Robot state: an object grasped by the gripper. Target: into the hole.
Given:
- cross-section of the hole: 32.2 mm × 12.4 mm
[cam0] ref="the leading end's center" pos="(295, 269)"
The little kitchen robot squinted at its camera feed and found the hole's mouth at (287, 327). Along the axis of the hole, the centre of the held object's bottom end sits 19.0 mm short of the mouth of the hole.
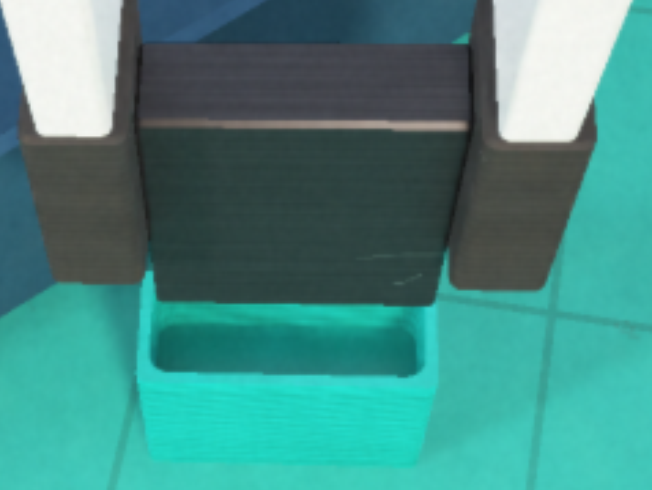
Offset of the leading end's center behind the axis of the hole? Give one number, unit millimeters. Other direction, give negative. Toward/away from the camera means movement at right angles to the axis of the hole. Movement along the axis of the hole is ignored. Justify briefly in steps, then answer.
Leading end at (295, 269), hole at (287, 327)
Gap along the axis ≈ 19.0 mm
Pushed straight in, it lands at (291, 354)
Its miss has a component of 26.4 px toward the viewer
Scale that way ≈ 7.56 px/mm
Offset = 26.4 / 7.56 = 3.5 mm
Answer: -3.5

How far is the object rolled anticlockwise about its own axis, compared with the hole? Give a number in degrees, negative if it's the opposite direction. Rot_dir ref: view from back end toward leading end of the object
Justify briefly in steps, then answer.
Across its leading end, its midline runs from (162, 267) to (429, 271)
Matched to the hole, that would run from (162, 267) to (429, 271)
So it's rolled about 0°
Answer: 0

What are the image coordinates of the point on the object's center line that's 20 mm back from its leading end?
(300, 156)

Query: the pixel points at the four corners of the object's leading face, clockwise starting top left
(164, 234), (429, 238), (430, 304), (160, 300)

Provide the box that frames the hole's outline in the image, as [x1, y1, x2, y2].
[147, 279, 426, 377]

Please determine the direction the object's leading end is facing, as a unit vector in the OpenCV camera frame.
[0.05, 0.38, 0.92]

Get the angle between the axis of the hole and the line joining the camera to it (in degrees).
29
